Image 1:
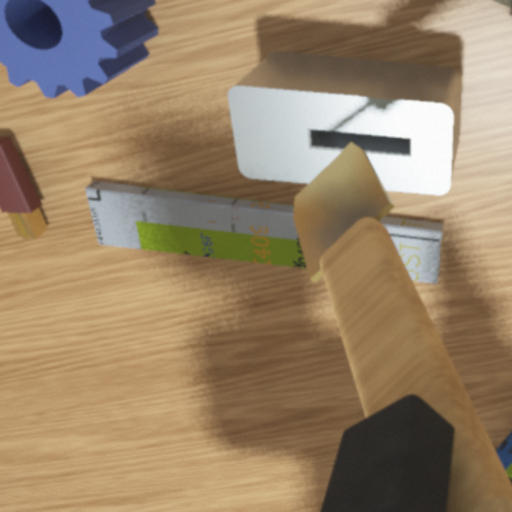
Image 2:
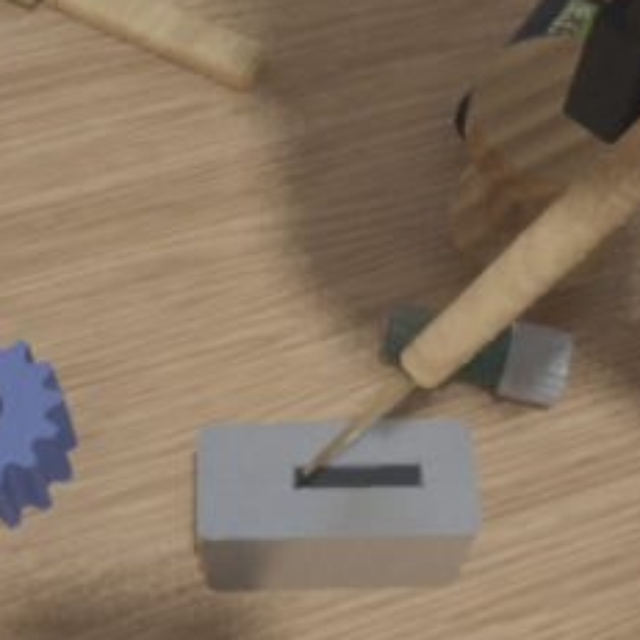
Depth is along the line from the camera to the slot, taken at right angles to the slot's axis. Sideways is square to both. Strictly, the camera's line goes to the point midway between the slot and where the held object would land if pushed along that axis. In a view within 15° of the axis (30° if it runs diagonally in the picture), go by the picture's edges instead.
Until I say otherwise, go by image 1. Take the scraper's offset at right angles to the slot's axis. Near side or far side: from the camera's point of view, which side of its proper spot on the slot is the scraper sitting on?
Far side

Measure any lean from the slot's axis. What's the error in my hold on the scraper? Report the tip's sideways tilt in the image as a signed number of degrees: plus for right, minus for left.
-21°

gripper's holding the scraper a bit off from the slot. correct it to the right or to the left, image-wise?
to the right

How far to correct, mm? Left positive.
-4.5 mm

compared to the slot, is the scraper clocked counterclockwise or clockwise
counterclockwise

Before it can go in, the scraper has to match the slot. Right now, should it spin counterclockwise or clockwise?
clockwise
